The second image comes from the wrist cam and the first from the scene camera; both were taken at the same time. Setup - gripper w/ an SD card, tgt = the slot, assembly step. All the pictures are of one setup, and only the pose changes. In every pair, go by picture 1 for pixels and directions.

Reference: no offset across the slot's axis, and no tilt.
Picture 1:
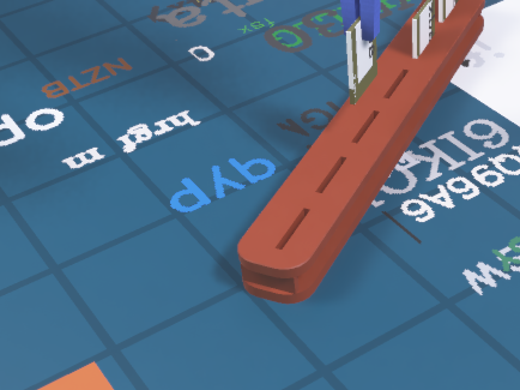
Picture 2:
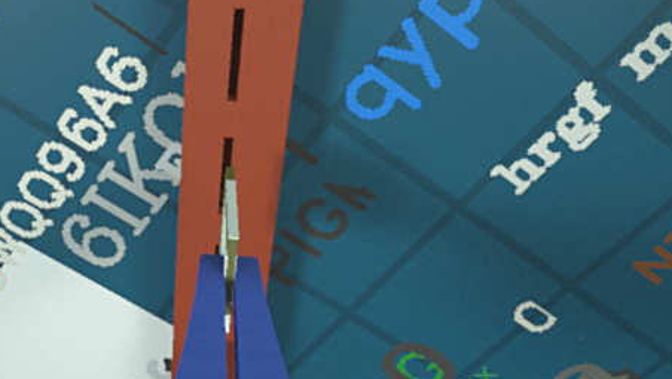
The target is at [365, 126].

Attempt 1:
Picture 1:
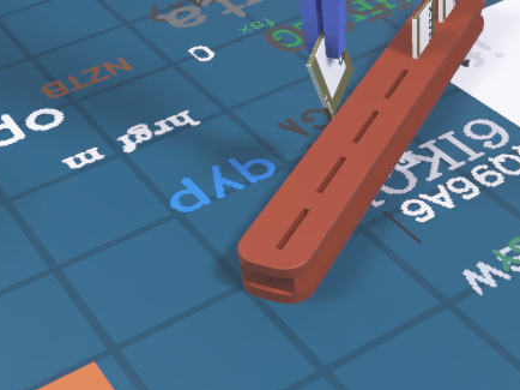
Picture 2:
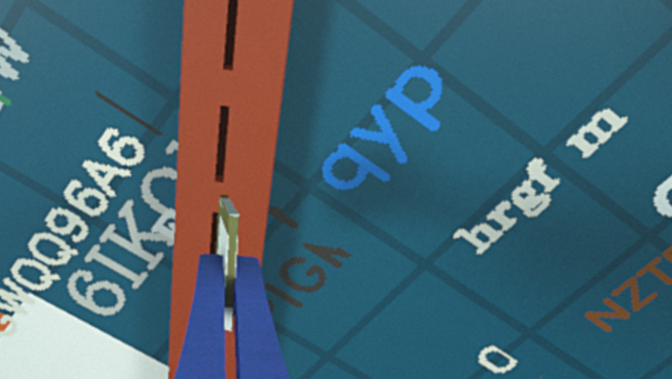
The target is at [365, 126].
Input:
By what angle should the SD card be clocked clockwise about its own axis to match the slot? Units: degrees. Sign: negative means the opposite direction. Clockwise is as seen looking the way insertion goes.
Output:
0
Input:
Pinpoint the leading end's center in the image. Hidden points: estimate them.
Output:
[341, 93]
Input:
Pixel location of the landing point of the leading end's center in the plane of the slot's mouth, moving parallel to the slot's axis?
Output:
[344, 153]
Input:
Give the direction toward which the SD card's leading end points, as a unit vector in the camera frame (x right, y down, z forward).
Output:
[0.23, 0.44, 0.87]

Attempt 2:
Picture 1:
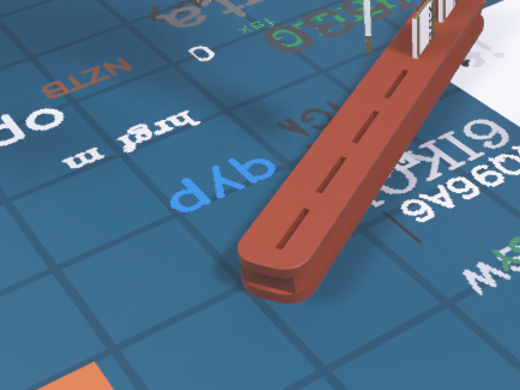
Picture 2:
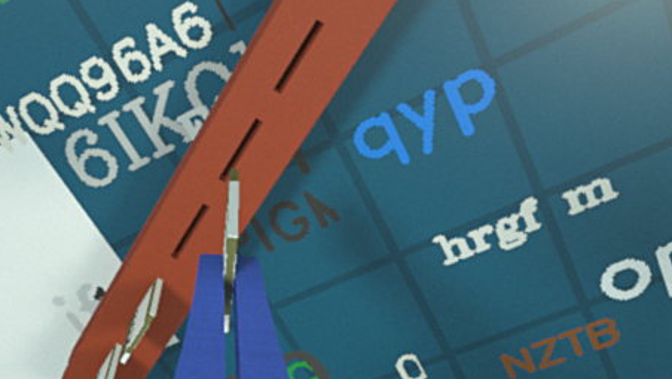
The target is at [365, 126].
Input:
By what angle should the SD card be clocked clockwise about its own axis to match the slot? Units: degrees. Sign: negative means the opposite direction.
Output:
25
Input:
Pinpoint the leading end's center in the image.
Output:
[367, 37]
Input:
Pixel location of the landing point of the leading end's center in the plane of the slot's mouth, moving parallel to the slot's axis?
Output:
[371, 127]
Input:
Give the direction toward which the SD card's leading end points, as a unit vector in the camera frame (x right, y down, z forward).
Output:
[0.06, 0.73, 0.69]

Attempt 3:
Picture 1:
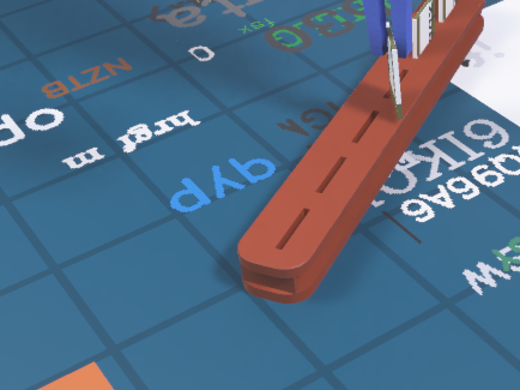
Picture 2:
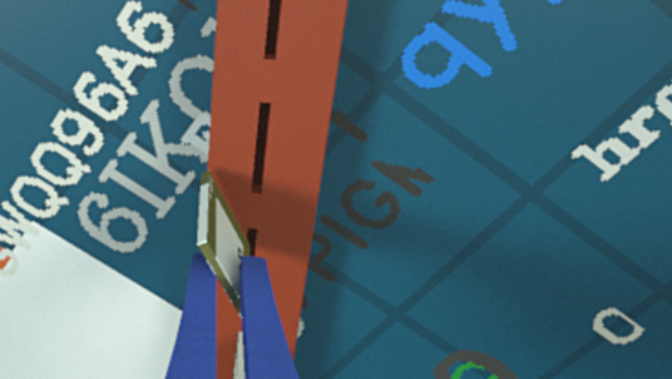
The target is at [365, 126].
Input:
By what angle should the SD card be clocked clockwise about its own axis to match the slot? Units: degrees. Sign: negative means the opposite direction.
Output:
29
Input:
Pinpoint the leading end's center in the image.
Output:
[396, 104]
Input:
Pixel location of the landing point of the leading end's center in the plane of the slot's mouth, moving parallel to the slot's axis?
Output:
[396, 109]
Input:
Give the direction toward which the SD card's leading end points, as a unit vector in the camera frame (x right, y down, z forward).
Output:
[0.11, 0.74, 0.66]
